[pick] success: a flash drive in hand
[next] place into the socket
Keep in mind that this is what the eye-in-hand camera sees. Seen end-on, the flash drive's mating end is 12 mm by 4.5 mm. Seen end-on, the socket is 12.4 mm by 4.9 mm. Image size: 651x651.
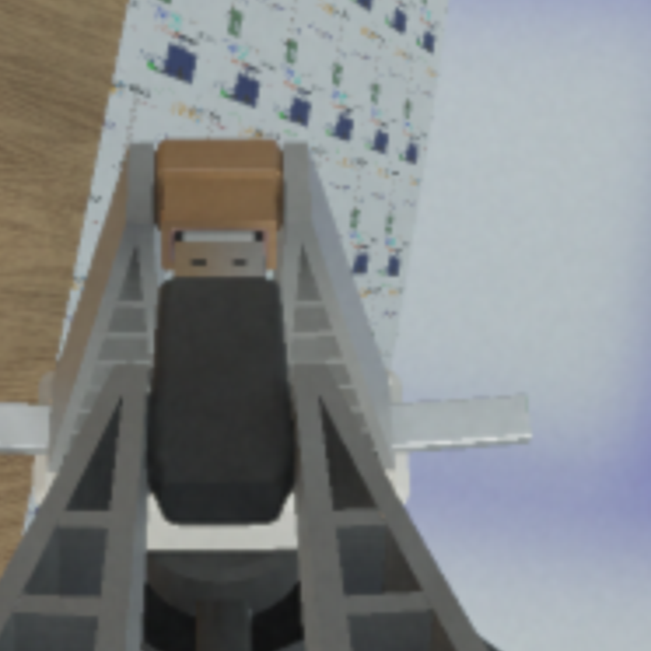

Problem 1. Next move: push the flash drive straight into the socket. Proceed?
Yes. It's lined up and straight, so guide it straight in.
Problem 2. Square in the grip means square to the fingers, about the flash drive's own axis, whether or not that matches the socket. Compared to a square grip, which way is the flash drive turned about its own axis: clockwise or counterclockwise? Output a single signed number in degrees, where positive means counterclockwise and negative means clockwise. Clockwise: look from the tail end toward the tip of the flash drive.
0
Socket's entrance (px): (219, 245)
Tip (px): (219, 255)
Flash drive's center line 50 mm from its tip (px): (221, 484)
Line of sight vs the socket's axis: 30°
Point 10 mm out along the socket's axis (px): (219, 282)
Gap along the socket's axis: 2.7 mm
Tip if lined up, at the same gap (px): (219, 255)
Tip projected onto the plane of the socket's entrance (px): (219, 245)
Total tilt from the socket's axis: 0°
